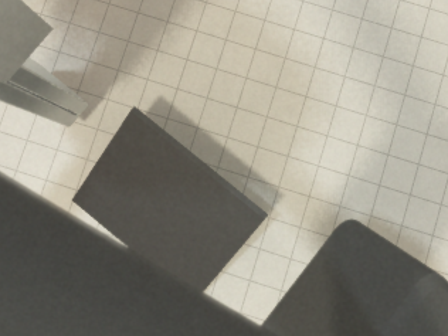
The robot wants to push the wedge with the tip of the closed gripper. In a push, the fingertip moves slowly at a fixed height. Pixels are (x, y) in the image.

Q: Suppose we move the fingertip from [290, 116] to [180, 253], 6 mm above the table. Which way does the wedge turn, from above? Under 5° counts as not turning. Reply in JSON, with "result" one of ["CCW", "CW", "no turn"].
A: {"result": "CW"}
